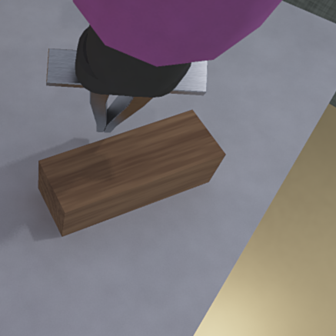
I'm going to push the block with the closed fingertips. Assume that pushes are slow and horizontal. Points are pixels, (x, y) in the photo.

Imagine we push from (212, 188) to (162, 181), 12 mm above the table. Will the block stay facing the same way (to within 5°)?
No.
